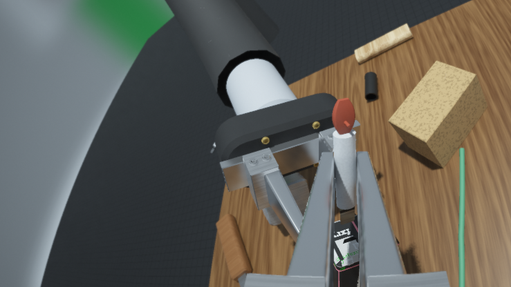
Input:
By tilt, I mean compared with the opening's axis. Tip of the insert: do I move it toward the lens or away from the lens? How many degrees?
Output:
Away from the lens, 5°
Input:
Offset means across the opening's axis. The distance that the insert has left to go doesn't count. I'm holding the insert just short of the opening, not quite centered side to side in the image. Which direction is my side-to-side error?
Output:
Leftward.
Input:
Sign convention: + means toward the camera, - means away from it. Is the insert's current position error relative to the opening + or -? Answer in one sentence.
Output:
The error is +.
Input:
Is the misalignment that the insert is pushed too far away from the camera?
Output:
No
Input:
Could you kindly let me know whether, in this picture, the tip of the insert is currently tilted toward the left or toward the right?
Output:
The tip is tilted toward the right.
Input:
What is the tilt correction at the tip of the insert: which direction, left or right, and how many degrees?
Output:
Left, 2°
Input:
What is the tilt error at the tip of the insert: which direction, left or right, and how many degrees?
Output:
Right, 2°
